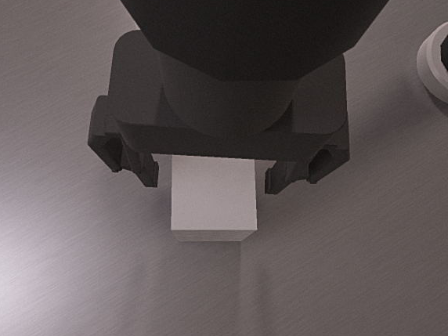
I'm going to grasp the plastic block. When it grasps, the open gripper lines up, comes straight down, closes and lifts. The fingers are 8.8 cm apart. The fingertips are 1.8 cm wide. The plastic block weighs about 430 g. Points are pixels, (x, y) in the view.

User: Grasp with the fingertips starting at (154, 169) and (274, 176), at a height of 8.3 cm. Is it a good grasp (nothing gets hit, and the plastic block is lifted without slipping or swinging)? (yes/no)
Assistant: yes
